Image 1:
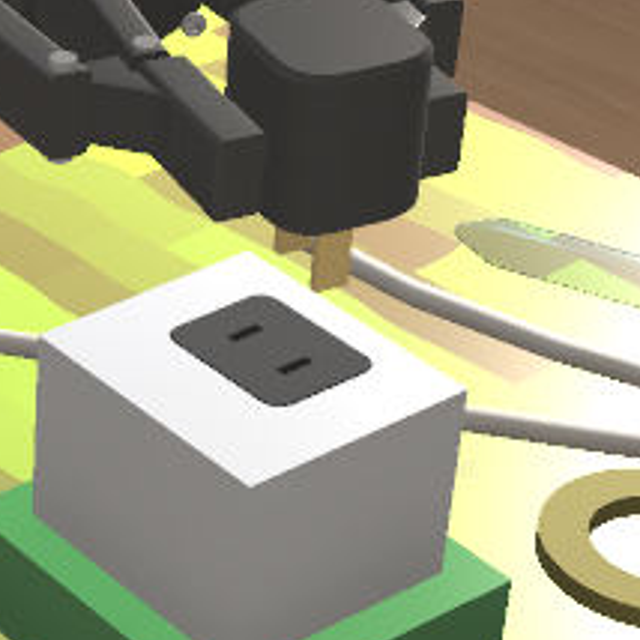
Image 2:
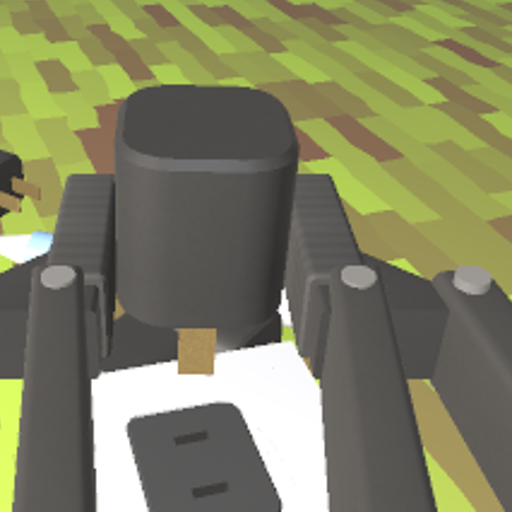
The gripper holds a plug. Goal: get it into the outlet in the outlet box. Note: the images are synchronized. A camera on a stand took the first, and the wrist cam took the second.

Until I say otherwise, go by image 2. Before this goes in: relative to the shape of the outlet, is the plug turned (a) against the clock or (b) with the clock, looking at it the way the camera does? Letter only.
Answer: b
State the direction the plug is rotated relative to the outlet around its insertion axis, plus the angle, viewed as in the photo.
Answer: clockwise, 14.2°
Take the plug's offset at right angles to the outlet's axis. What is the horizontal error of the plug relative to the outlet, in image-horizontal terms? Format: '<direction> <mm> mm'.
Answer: left 1.9 mm
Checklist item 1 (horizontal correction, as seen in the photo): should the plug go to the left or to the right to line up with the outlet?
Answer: Right
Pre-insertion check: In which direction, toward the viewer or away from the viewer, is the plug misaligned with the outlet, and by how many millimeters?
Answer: Away from the viewer, 8.2 mm
